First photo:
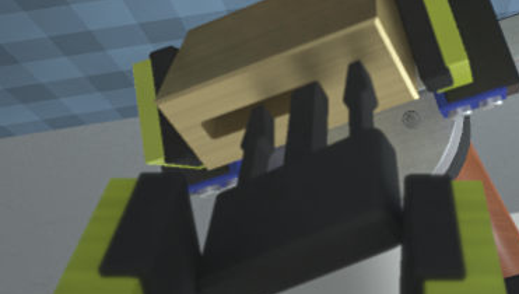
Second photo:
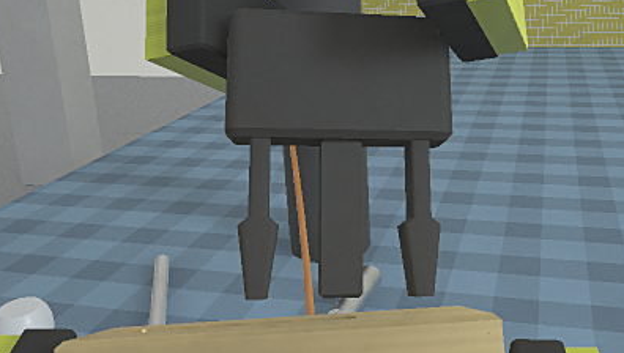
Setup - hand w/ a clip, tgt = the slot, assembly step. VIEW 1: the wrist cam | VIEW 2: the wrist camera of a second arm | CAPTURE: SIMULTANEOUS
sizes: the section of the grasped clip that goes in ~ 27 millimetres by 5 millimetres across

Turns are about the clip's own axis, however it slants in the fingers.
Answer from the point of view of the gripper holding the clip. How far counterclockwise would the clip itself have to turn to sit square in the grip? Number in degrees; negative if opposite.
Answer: -28
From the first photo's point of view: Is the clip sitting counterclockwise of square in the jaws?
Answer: yes
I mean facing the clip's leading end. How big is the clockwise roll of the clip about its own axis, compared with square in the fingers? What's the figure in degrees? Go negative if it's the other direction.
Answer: 28
